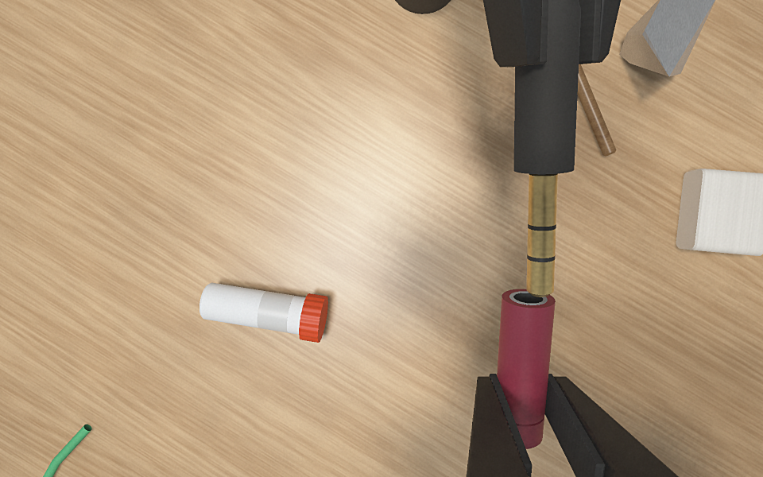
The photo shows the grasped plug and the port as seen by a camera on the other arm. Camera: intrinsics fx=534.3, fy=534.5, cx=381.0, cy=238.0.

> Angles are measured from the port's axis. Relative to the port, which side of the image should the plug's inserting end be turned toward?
Left
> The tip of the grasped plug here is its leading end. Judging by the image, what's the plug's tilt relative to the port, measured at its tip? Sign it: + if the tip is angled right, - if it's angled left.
2.9°
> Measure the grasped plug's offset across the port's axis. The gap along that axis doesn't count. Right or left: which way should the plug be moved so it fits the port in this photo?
left
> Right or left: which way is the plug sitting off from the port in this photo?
right
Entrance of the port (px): (528, 298)
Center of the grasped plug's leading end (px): (539, 293)
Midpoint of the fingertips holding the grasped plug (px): (551, 64)
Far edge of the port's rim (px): (528, 293)
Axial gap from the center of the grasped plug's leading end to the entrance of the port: 1.4 mm
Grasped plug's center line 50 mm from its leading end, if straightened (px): (558, 77)
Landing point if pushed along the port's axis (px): (539, 299)
